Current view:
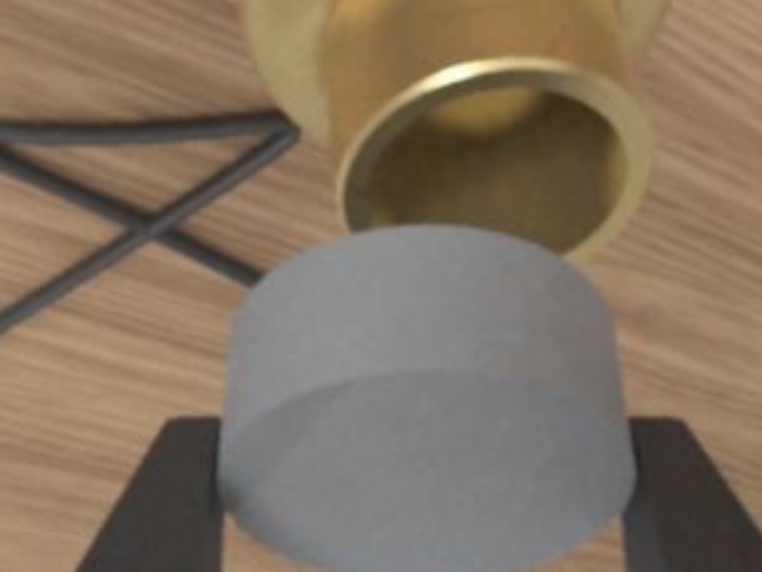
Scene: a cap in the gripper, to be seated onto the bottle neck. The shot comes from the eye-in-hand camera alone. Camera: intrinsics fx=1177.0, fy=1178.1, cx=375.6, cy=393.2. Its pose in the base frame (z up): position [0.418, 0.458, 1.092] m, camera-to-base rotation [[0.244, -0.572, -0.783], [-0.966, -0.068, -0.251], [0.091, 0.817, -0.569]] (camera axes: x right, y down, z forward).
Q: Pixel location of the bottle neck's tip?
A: (496, 191)
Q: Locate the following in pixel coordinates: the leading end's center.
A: (421, 353)
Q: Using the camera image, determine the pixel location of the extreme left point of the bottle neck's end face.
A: (345, 219)
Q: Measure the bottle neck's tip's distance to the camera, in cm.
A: 9.9 cm
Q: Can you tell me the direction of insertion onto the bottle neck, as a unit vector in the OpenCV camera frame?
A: [-0.09, -0.82, 0.57]
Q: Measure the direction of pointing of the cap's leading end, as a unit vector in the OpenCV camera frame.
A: [0.00, -0.82, 0.57]
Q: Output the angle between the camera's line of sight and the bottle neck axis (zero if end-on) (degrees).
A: 47°
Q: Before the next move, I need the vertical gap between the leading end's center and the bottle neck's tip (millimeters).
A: 10 mm
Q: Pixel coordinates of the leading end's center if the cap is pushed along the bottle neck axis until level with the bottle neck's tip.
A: (407, 258)
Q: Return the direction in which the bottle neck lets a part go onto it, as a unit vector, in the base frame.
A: [0.00, 0.00, -1.00]
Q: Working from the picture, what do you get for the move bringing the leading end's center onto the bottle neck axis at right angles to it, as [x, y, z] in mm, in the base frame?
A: [9.1, -5.1, 0.0]
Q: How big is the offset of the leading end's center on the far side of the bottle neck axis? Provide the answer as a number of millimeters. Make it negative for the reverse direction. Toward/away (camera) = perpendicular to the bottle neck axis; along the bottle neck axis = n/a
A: 6
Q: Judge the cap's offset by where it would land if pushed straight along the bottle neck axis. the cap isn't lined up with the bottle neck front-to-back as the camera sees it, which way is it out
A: back, away from the camera
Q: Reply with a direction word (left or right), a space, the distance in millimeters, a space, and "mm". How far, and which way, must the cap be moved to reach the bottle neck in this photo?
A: right 8 mm
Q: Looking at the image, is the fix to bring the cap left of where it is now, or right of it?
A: The fix is to bring it right.
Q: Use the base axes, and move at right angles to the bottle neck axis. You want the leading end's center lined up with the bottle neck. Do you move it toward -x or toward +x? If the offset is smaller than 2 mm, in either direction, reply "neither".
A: +x
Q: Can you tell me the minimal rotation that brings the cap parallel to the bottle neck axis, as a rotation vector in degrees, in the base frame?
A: [5, 1, 0]
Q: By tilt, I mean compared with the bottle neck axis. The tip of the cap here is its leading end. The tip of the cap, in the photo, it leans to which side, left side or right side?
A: right
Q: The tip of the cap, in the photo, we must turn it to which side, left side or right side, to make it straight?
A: left
